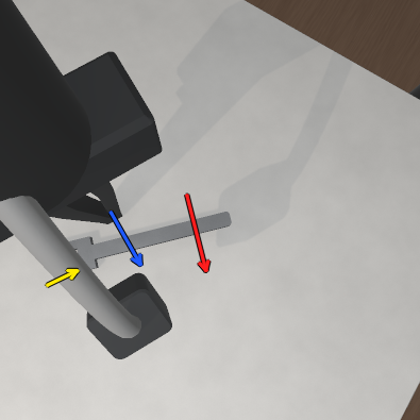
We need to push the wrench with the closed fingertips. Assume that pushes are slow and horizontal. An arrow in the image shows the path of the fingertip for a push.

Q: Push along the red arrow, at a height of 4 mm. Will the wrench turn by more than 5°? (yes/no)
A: yes
